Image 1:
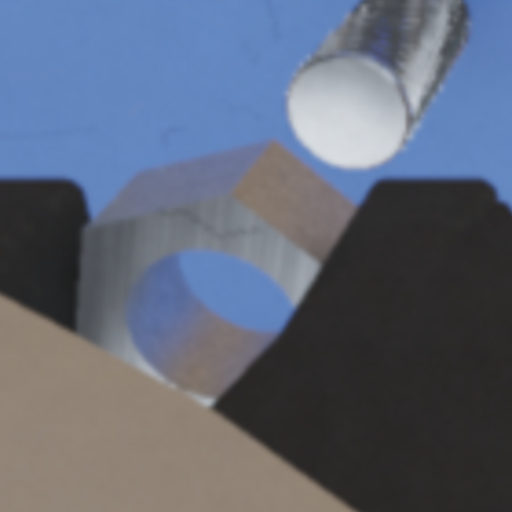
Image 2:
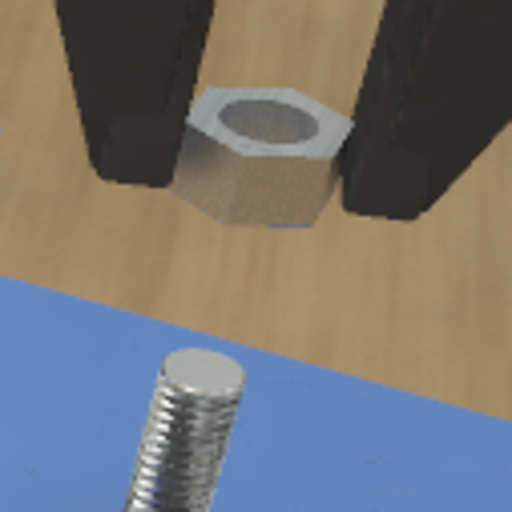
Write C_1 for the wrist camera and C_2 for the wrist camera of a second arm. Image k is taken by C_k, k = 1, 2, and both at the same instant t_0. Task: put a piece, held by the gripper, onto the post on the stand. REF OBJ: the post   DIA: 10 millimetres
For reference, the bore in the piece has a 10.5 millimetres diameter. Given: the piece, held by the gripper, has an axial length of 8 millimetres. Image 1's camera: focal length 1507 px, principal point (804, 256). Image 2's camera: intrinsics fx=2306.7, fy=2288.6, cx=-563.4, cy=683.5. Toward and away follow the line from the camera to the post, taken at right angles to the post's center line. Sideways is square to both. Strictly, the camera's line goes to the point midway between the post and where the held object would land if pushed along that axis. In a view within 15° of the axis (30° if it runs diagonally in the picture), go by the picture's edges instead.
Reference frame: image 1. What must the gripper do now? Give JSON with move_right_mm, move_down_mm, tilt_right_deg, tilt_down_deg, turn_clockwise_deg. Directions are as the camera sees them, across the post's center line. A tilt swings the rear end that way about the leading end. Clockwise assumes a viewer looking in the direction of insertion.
{"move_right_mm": 0.0, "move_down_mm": -1.7, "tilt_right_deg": 0, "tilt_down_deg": -1, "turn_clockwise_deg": 0}
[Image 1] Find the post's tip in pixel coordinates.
(348, 113)
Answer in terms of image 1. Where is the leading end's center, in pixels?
(259, 262)
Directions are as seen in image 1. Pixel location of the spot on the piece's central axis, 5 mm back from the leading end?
(233, 299)
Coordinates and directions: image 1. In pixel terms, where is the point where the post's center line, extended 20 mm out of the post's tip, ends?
(266, 224)
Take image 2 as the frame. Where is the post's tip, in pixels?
(203, 370)
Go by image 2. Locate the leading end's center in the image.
(249, 192)
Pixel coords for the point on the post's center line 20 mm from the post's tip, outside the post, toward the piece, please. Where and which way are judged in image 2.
(244, 217)
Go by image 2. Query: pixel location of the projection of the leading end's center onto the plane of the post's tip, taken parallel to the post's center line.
(203, 362)
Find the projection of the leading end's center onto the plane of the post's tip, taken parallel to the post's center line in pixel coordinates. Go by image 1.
(351, 133)
